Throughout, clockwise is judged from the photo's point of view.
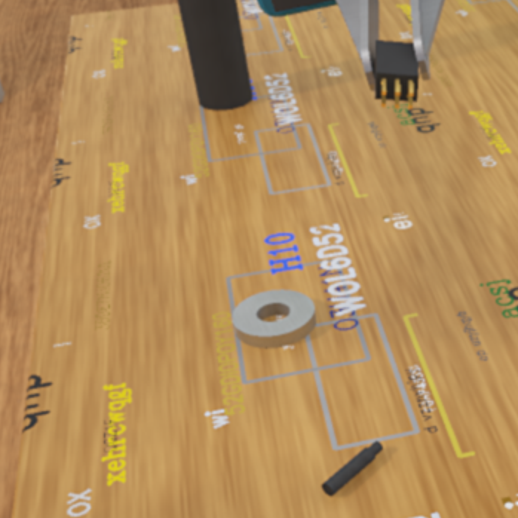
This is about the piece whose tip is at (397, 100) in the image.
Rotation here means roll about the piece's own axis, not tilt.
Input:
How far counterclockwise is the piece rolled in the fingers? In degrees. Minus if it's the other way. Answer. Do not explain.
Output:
-17
